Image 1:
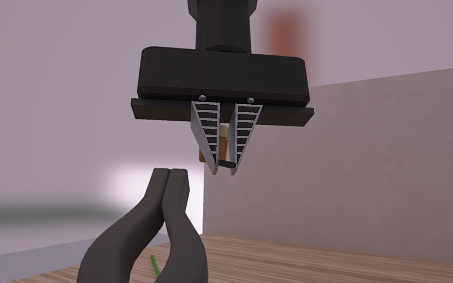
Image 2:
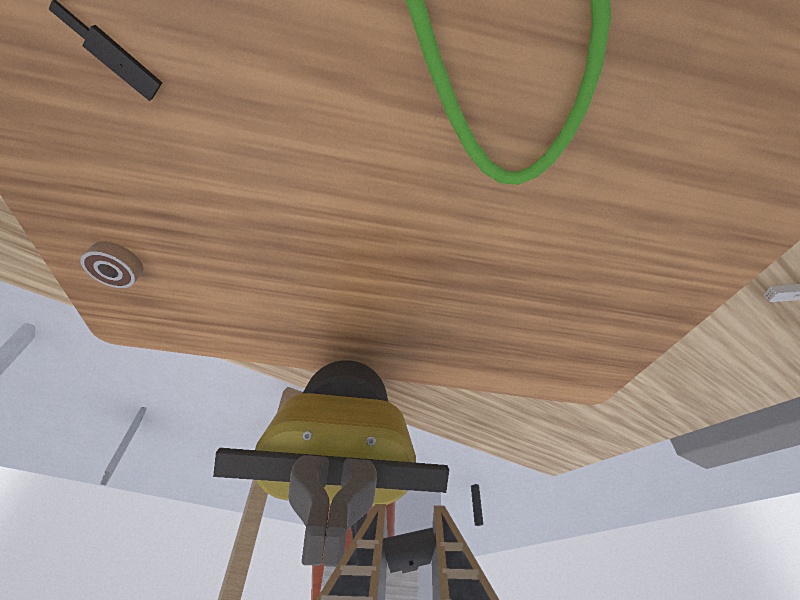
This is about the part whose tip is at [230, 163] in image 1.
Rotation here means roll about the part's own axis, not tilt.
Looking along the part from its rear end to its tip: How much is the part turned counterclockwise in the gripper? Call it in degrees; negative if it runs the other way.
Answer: 12
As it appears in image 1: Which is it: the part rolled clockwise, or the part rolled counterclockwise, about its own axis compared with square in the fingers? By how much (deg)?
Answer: 12° clockwise
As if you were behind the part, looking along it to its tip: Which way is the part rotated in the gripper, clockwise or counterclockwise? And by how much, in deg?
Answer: 12° counterclockwise
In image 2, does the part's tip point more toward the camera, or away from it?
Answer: away
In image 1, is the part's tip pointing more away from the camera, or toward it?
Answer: toward
